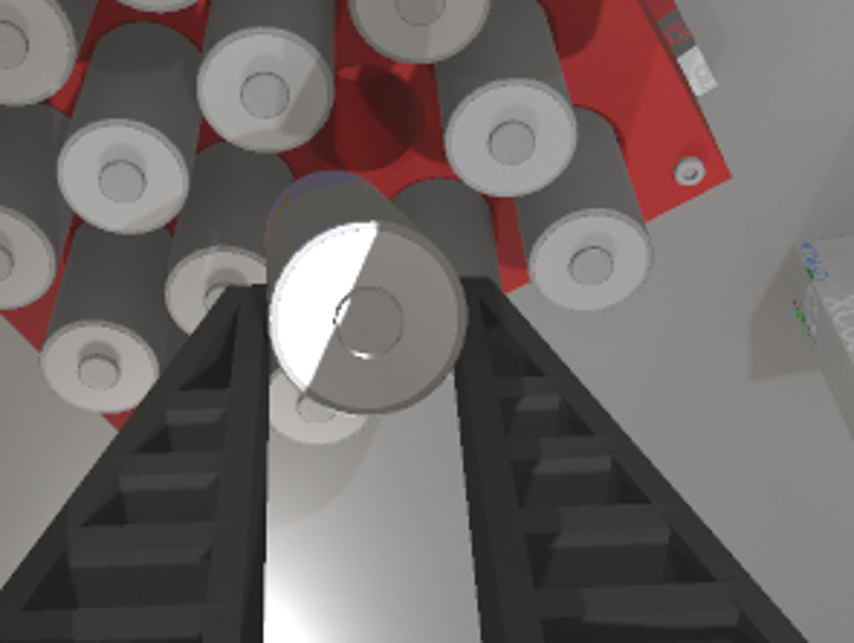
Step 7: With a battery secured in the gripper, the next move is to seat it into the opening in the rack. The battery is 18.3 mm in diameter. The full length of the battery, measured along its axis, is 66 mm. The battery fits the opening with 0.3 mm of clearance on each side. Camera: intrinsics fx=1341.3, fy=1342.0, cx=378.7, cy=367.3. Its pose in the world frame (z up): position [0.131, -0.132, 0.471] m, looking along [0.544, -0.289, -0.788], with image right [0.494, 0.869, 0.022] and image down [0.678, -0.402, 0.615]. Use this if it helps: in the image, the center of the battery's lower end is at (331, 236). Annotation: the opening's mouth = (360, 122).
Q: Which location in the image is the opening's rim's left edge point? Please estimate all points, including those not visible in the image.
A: (301, 123)
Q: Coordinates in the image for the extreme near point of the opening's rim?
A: (360, 68)
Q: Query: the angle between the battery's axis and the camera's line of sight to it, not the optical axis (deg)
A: 7 degrees
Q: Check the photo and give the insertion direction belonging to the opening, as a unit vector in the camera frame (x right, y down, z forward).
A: [-0.02, -0.62, 0.79]
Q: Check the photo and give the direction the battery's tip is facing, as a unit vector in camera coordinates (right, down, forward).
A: [-0.09, -0.21, 0.97]
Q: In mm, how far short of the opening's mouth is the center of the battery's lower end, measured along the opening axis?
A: 35.8 mm
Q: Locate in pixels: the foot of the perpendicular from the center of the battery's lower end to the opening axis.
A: (363, 244)
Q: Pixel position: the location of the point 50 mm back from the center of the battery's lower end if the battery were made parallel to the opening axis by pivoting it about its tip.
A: (329, 484)
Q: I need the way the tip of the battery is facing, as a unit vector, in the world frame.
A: [0.34, -0.27, -0.90]
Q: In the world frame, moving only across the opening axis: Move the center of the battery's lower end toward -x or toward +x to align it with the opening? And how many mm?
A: +x, 3.3 mm
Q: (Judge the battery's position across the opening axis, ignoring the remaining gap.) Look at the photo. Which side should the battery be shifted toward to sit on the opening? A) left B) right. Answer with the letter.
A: B
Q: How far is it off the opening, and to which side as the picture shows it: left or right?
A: 4.4 mm to the left
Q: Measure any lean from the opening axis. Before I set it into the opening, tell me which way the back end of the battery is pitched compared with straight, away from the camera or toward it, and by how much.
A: Toward the camera by 26°
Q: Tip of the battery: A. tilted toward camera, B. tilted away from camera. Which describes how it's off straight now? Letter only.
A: B
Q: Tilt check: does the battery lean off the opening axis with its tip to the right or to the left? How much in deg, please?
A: left, 4 degrees
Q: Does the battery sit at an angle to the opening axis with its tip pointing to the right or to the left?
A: left
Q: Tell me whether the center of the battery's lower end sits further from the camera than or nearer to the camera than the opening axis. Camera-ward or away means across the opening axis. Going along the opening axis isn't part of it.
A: nearer
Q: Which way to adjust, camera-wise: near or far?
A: Far.
